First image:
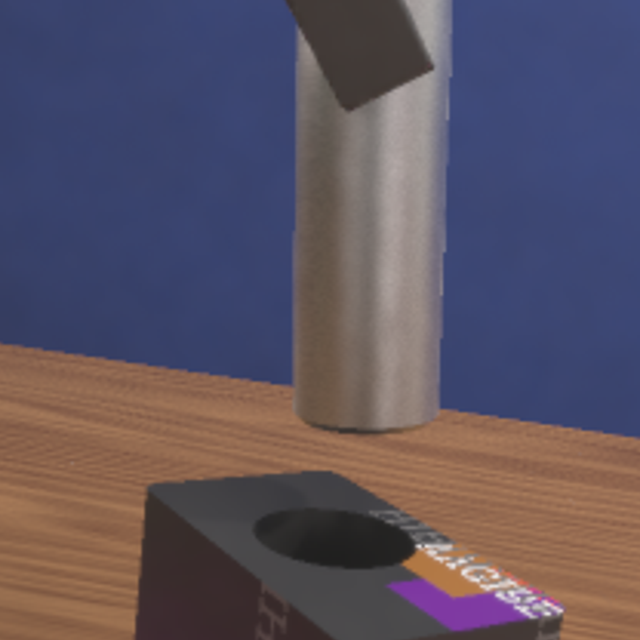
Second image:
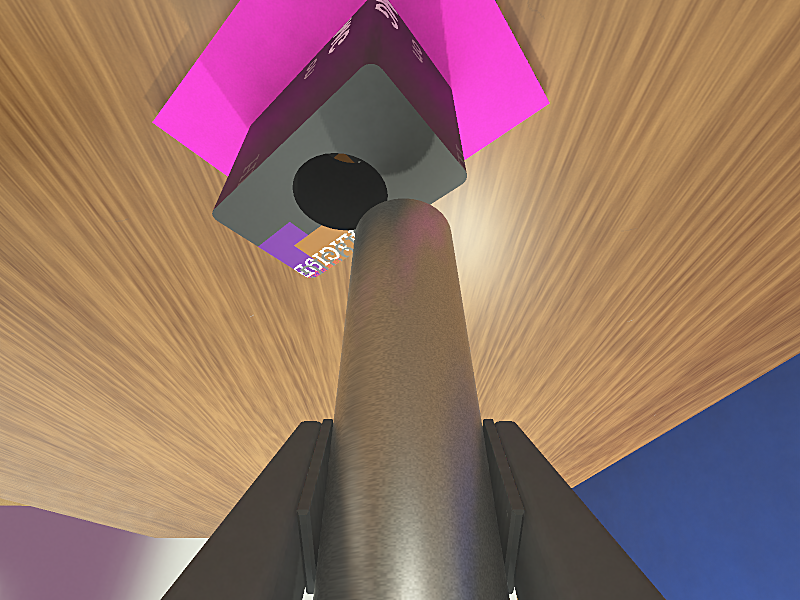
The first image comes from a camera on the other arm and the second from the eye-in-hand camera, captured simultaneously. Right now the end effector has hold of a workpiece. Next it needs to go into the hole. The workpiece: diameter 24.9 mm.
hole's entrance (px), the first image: [335, 536]
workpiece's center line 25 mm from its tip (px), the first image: [368, 274]
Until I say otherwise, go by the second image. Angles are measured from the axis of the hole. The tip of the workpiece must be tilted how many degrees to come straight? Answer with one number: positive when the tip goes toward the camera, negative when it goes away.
+6°
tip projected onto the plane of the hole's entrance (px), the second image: [402, 198]
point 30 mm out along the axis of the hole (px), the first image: [356, 355]
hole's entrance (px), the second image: [340, 195]
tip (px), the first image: [365, 419]
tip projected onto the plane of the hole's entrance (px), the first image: [354, 504]
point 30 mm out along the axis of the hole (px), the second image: [329, 276]
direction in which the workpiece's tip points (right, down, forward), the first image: [-0.01, 0.98, 0.21]
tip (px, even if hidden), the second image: [403, 236]
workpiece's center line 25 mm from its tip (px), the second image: [404, 308]
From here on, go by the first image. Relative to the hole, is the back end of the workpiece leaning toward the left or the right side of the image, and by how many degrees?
Toward the left side, 6 degrees
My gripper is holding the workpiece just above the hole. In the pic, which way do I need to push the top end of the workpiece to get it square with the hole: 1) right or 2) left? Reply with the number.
1
